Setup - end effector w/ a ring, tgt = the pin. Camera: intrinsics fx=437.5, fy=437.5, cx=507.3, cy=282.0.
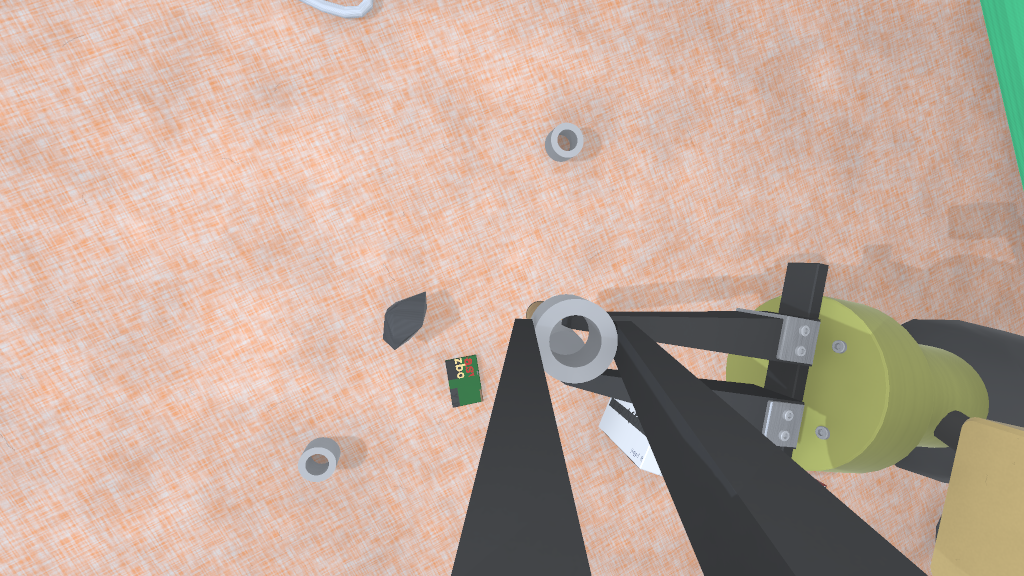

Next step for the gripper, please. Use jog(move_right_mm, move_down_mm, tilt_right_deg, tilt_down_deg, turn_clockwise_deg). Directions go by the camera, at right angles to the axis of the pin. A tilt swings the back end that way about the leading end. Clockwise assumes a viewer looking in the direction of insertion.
jog(-0.3, 7.1, -3, -2, 0)
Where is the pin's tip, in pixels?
(564, 353)
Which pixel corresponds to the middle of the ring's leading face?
(565, 331)
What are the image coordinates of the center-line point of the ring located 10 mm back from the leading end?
(571, 337)
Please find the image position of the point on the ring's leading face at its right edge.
(603, 331)
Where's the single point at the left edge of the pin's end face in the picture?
(542, 352)
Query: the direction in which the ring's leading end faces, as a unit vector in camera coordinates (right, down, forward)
[-0.04, -0.06, 1.00]
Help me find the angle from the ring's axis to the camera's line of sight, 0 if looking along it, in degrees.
13.7
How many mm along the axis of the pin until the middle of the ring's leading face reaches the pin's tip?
Unclear when looking along the axis: roughly 0 to 9 mm. A side view would settle it.
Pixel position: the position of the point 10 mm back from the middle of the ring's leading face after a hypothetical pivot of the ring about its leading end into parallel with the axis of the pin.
(569, 336)
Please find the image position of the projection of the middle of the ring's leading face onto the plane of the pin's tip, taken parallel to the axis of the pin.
(565, 331)
